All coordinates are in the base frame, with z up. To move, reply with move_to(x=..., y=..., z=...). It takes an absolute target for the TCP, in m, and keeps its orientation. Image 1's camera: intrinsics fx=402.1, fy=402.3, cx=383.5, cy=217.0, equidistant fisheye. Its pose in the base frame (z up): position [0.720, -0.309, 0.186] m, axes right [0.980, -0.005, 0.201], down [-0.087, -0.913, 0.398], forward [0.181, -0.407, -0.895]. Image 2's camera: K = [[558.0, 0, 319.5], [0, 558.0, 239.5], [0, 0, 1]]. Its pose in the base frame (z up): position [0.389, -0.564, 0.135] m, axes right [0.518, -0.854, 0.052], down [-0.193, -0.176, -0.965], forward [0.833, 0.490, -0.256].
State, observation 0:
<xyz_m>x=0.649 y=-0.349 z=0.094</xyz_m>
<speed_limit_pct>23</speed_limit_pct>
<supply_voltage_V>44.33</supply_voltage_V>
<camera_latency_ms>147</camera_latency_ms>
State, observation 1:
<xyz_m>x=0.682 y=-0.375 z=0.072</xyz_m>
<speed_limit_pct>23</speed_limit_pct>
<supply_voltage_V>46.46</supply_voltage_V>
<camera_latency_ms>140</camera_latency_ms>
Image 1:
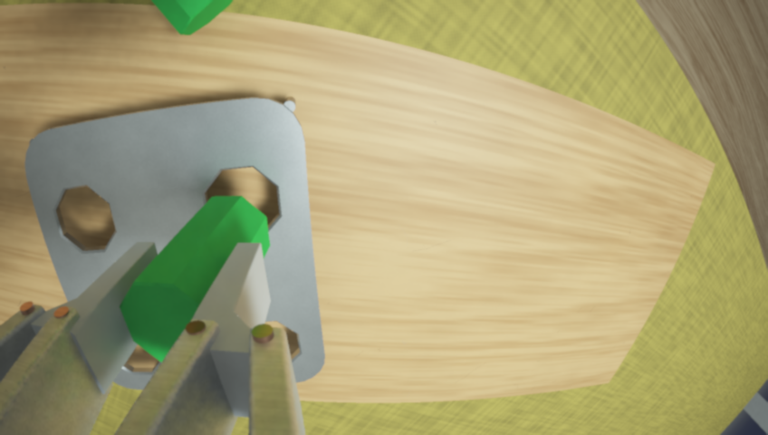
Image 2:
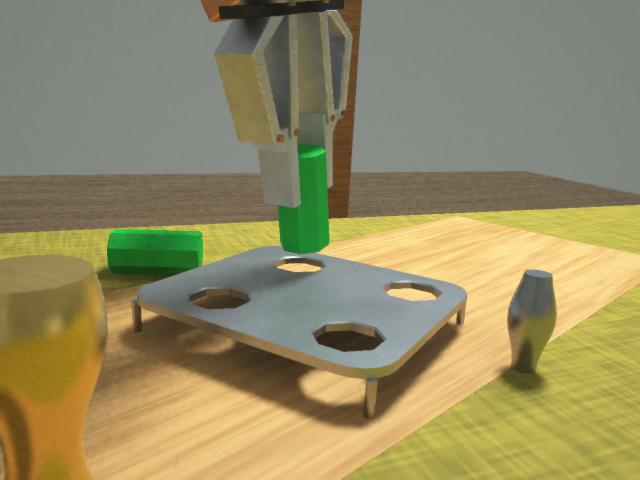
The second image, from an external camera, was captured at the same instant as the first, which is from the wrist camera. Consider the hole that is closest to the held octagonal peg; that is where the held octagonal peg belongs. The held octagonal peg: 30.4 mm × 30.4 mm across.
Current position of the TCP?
x=0.682 y=-0.375 z=0.072

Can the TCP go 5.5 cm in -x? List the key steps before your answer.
Now at x=0.682 y=-0.375 z=0.072
Move by x=-0.055 y=0.000 z=0.000
x: 0.682 - 0.055 = 0.627
y: -0.375 + 0.000 = -0.375
z: 0.072 + 0.000 = 0.072
Answer: move_to(x=0.627, y=-0.375, z=0.072)

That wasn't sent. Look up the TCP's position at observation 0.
x=0.649 y=-0.349 z=0.094
